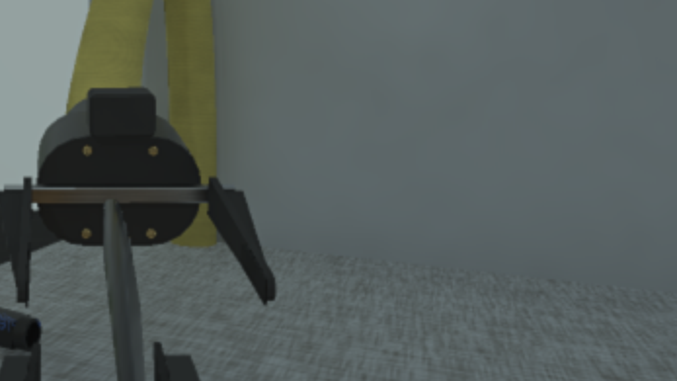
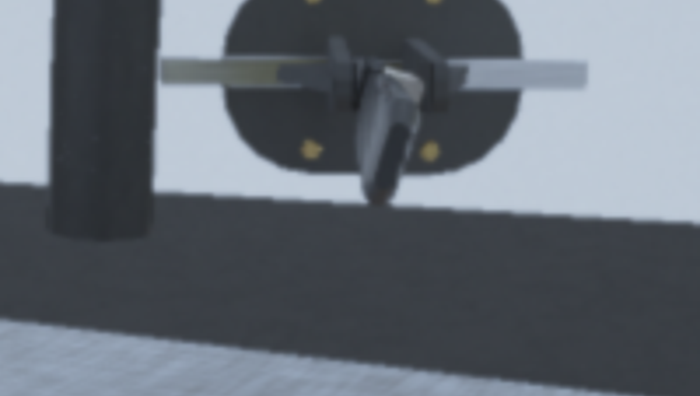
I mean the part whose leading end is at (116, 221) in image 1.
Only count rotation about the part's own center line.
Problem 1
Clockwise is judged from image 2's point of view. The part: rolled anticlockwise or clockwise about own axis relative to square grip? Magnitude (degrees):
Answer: 16° clockwise
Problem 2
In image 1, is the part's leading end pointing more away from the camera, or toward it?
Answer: Away
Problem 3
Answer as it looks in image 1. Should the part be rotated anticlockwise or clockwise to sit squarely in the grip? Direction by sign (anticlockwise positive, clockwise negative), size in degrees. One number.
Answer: -16
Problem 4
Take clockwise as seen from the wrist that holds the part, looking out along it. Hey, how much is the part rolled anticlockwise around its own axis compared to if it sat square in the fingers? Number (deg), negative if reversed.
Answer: 16
